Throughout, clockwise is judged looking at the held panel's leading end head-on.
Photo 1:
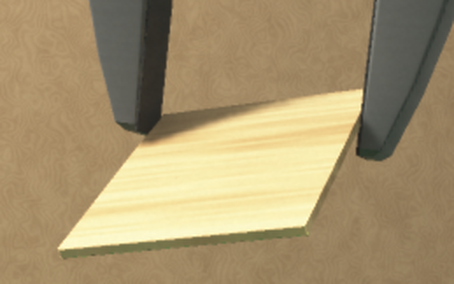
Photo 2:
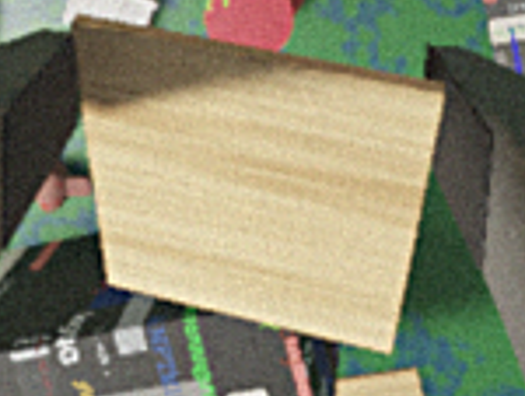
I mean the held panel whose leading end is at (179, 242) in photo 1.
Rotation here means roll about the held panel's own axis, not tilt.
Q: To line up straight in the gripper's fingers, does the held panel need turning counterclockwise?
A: no
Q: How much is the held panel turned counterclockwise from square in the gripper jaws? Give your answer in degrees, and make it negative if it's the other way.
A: +13
